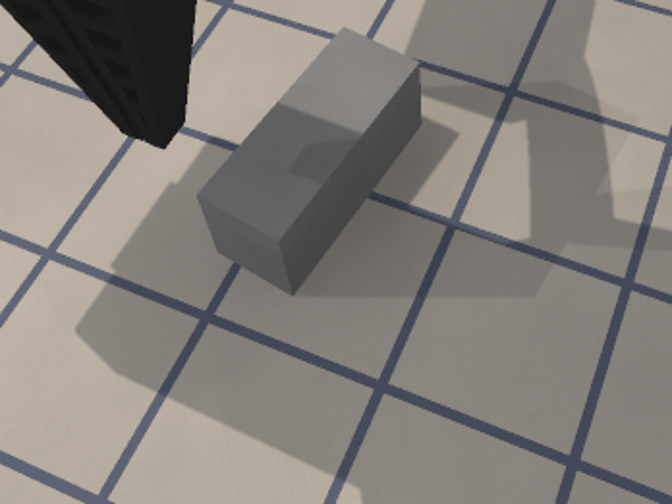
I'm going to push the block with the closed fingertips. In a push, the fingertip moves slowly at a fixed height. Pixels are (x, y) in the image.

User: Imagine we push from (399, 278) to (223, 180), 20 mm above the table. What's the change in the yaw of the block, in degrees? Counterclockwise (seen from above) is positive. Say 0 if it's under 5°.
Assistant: -46
